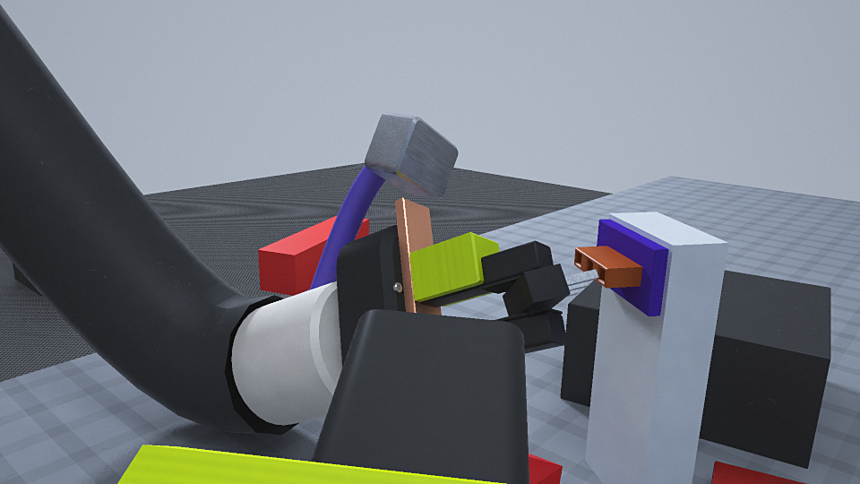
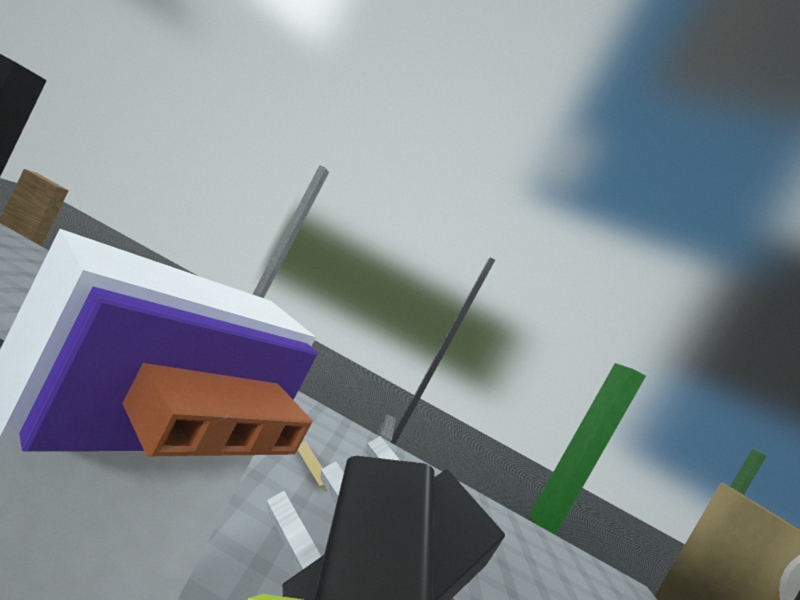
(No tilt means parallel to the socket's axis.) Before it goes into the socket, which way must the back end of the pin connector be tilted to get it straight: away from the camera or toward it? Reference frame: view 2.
The back end must be tilted 7° toward the camera.

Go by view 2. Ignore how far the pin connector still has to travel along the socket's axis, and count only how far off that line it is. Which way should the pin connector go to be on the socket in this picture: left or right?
left

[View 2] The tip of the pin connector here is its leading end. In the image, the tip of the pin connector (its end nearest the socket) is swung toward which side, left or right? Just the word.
right

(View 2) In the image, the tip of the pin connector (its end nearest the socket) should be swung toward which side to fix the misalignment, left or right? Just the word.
left

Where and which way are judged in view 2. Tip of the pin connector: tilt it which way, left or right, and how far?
6° to the left

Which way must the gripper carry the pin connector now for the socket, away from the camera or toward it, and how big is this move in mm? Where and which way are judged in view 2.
Toward the camera, 14.6 mm.

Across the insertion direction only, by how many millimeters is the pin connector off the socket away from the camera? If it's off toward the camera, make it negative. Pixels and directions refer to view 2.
+14.6 mm

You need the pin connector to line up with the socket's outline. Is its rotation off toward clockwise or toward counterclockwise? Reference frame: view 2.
It's off toward counterclockwise.

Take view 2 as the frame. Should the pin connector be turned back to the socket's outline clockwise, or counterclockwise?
clockwise
